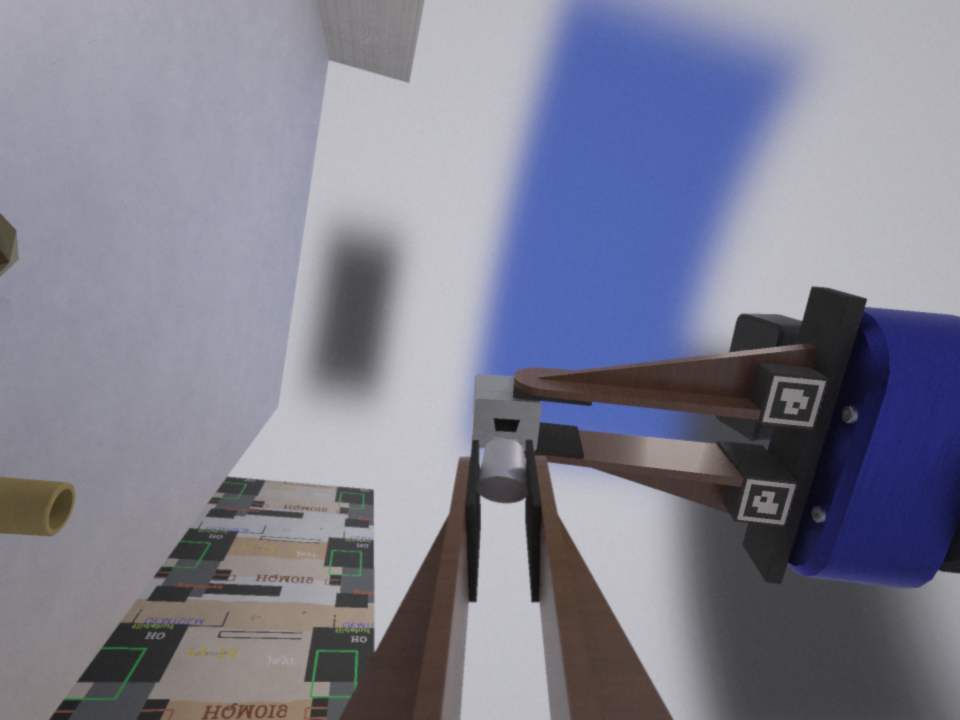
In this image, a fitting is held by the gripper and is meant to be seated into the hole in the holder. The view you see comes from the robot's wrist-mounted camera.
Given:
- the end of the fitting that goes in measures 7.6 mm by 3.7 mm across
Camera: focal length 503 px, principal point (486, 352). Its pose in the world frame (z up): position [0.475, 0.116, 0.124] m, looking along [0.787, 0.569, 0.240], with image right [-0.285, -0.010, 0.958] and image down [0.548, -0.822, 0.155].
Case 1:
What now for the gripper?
Tilt the fitting's back end 2 deg right and 16 deg away from the camera, pivoting on its tip. Move the fitting 1.1 mm right and 1.2 mm away from the camera. Then push it straight in.
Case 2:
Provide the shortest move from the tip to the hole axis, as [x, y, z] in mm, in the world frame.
[0.4, -0.6, 1.4]
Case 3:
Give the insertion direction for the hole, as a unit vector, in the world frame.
[0.60, 0.78, 0.17]
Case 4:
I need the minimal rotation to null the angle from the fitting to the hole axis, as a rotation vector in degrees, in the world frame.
[-7, 3, 14]
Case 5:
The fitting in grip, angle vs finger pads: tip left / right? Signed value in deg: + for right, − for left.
1
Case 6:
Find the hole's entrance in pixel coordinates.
(506, 425)
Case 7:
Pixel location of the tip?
(504, 443)
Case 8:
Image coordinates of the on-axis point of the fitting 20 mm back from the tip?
(503, 460)
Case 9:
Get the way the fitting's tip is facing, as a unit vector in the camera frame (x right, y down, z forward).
[0.05, -0.03, 1.00]
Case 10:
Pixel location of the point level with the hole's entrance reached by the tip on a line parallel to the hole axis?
(502, 422)
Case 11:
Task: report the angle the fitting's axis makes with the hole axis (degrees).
16
